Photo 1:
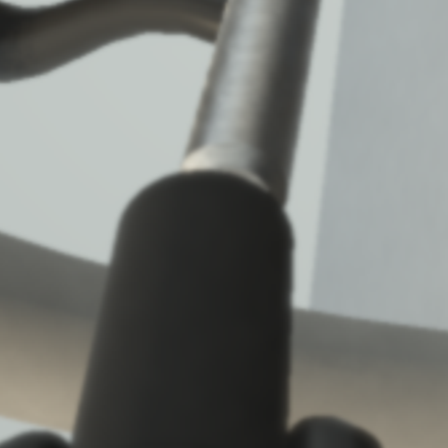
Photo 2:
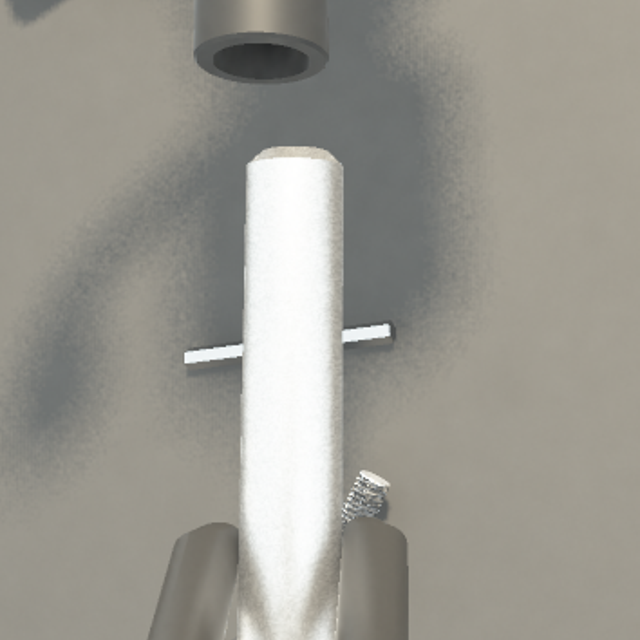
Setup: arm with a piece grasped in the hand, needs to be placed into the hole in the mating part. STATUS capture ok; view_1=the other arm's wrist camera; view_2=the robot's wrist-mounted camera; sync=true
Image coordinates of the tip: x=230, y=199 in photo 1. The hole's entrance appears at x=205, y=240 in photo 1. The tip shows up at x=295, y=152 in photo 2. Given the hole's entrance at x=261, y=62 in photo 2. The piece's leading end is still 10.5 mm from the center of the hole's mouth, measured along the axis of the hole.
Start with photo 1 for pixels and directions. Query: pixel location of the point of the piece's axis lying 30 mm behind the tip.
x=268, y=30
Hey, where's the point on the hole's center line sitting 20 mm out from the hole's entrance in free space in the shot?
x=221, y=110
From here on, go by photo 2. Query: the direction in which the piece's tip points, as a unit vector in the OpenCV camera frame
[-0.01, -0.98, 0.18]
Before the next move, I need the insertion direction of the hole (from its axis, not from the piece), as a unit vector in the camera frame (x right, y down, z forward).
[-0.04, -0.96, 0.27]
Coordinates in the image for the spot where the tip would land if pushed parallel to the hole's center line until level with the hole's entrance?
x=295, y=64
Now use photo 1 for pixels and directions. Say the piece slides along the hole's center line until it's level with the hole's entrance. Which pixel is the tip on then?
x=222, y=273
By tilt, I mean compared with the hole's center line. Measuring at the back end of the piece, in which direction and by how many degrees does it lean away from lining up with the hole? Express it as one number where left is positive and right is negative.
-4°
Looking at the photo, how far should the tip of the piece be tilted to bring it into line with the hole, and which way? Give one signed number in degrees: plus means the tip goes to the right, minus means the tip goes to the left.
4°
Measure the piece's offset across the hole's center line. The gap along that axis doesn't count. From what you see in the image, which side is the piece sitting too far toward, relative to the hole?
The right
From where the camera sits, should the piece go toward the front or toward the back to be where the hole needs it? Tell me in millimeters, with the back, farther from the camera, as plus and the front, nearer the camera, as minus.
-3.4 mm
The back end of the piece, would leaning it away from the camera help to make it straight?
Yes
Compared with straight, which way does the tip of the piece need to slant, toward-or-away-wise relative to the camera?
Toward the camera
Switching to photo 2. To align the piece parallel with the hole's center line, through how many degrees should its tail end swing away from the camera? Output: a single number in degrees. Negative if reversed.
-5
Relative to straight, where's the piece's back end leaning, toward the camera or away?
It's leaning away from the camera.
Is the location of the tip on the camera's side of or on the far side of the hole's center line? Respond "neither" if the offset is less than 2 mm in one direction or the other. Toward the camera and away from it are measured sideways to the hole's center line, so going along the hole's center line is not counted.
neither
